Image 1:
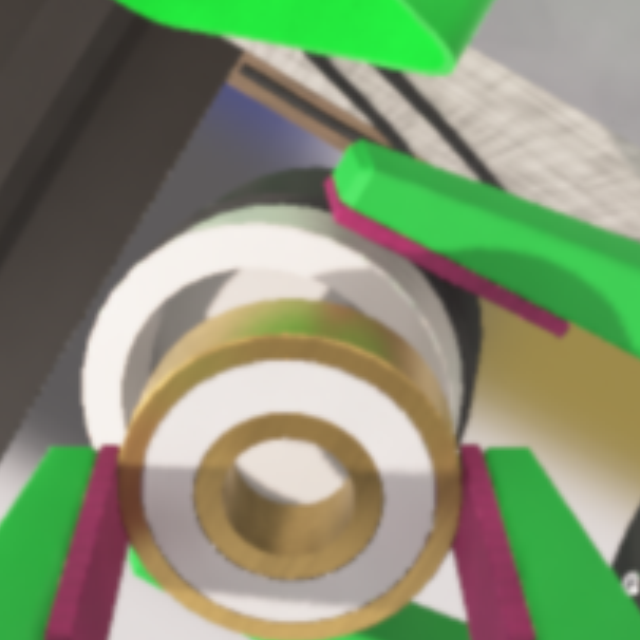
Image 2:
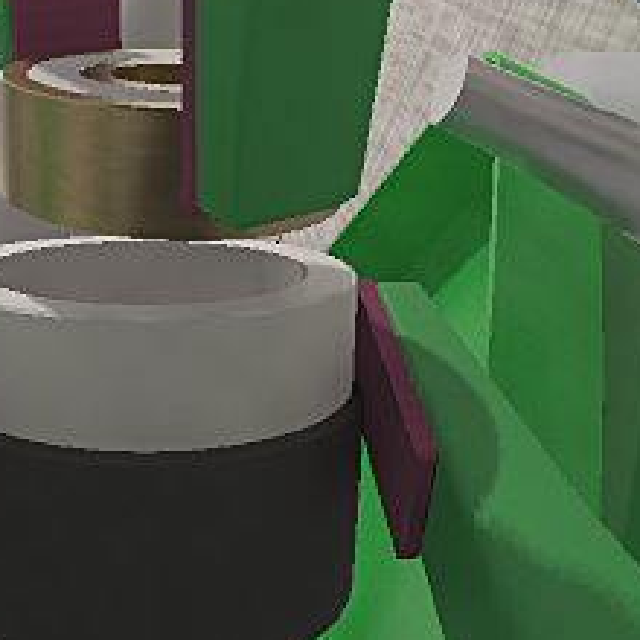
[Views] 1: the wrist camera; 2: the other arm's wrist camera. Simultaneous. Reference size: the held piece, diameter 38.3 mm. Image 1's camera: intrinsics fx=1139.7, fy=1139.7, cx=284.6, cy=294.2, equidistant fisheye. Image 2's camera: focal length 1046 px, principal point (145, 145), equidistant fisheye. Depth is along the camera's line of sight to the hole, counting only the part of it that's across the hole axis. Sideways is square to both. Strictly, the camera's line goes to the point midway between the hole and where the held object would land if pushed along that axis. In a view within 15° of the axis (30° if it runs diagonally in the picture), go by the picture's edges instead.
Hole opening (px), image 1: (261, 413)
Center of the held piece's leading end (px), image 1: (294, 450)
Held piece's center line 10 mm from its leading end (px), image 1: (289, 488)
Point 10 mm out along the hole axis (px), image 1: (242, 442)
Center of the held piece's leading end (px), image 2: (171, 186)
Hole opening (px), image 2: (145, 268)
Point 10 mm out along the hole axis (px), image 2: (145, 183)
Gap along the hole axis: 10 mm
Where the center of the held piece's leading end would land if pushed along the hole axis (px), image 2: (171, 278)
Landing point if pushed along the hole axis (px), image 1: (311, 420)
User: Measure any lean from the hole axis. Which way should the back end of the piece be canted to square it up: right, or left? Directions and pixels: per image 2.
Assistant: It should be canted left.
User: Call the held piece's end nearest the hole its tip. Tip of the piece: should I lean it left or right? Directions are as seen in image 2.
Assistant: Right.
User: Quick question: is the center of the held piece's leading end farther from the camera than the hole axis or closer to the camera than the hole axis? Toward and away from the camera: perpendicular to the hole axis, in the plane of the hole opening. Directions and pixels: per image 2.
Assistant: Closer
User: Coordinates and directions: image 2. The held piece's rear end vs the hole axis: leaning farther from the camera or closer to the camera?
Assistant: Closer
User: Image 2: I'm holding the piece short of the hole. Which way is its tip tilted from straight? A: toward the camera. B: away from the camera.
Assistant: B
